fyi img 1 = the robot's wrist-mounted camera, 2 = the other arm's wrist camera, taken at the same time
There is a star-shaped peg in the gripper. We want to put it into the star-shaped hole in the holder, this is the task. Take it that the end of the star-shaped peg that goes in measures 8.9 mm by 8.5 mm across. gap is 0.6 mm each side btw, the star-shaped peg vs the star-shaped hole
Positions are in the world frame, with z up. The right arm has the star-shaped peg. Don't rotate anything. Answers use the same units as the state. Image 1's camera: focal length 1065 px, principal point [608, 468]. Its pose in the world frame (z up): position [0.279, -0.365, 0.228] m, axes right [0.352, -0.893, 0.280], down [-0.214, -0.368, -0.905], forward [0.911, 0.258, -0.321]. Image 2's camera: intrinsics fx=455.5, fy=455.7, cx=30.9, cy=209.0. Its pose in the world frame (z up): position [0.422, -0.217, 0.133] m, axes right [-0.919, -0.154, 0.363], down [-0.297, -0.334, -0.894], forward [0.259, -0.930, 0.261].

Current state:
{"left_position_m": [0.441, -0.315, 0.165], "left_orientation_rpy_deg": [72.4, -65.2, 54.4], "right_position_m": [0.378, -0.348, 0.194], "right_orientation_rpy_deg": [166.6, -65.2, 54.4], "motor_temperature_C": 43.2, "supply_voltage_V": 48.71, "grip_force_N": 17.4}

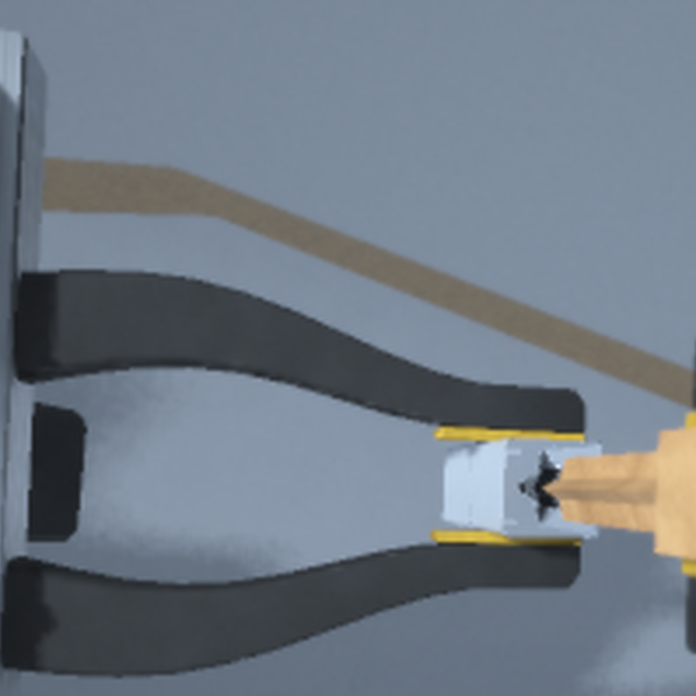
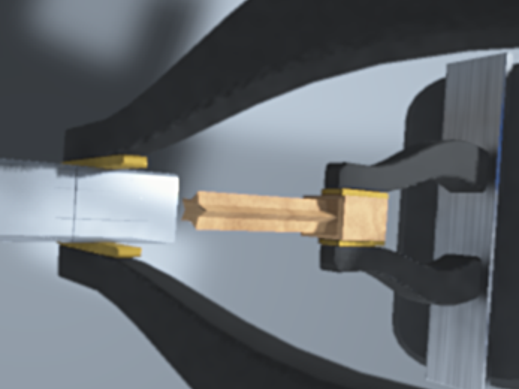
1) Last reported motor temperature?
43.2 C
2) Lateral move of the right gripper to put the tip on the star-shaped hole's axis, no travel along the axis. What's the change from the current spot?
[0.000, 0.000, 0.000]
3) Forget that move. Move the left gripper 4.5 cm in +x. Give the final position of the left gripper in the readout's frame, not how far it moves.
[0.486, -0.315, 0.165]
